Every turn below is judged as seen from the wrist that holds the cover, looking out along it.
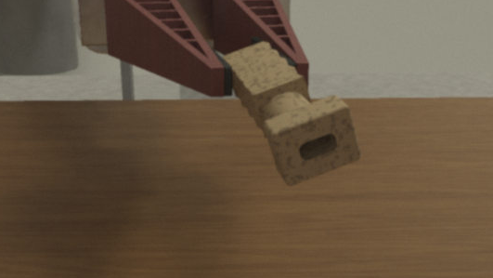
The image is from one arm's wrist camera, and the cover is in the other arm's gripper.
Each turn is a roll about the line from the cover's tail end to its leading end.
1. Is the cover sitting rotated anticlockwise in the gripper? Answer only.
No
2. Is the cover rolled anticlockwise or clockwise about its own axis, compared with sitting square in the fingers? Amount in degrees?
Clockwise, 18°
